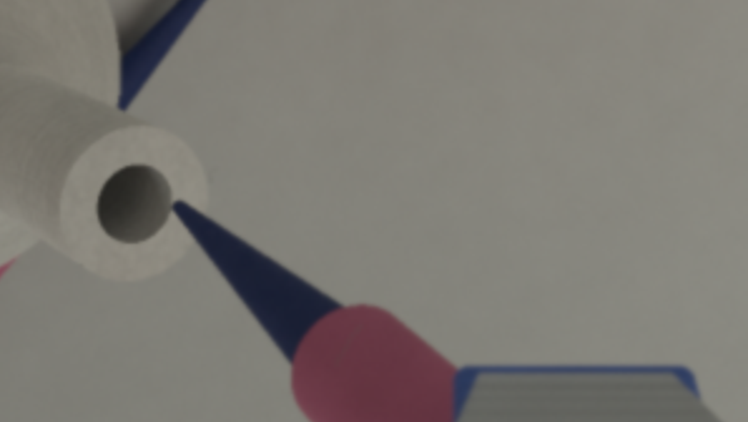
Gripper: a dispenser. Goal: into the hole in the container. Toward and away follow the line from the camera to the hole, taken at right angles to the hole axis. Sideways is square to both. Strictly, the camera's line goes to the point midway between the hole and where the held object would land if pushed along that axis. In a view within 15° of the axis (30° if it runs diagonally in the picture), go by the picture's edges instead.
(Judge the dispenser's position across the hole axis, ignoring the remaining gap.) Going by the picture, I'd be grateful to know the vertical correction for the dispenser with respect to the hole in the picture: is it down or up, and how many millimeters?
Down, 1.5 mm
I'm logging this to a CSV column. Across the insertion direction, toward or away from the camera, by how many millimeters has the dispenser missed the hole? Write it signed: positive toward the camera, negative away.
1.6
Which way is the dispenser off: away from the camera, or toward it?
toward
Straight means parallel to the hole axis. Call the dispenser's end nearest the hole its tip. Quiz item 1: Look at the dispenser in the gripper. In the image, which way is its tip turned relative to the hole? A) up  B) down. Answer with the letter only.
A
